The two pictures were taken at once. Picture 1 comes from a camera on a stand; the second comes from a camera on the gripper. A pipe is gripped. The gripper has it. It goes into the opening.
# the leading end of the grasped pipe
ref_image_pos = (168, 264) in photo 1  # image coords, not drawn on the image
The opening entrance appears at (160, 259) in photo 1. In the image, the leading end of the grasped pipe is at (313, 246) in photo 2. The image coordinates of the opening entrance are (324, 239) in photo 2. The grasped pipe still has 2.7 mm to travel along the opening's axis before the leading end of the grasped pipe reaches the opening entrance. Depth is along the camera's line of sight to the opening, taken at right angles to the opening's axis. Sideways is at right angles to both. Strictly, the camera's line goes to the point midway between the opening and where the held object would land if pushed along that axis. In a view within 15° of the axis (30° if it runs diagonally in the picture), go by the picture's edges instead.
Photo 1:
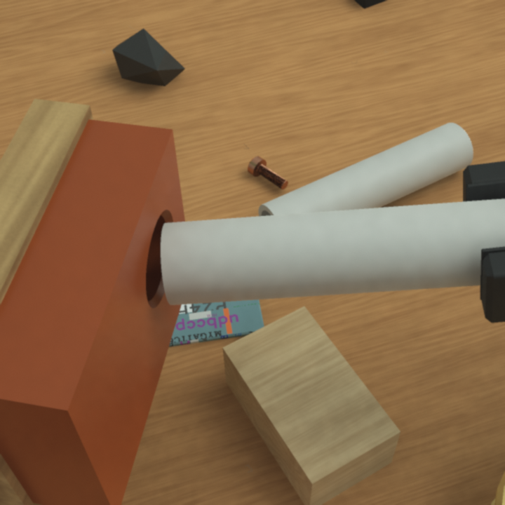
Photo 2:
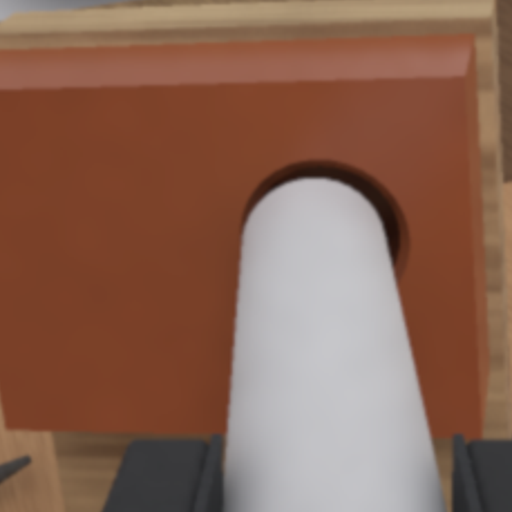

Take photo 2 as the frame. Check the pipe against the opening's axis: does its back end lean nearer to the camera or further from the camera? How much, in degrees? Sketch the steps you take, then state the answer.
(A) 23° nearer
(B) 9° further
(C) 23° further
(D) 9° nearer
Tip at (313, 246)
50 mm back along its center line: (323, 379)
If it were straight, that would be at (246, 407)
The difference has a component of 50.5 px nearer to the camera
At about 6.65 px/mm, that's 50.5 / 6.65 = 7.6 mm
Its back end leans asin(7.6 / 50) = 9° that way, so its tip points further from the camera
Answer: D

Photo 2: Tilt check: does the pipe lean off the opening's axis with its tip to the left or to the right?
Left
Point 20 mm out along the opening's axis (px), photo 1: (229, 268)
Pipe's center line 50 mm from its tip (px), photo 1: (346, 252)
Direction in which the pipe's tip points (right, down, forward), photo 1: [-1.00, 0.07, 0.07]
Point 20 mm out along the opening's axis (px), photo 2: (302, 294)
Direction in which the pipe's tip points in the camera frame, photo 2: [-0.04, -0.28, 0.96]
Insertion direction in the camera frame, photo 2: [0.16, -0.36, 0.92]
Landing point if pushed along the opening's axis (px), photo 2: (316, 240)
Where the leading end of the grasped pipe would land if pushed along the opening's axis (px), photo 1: (159, 262)
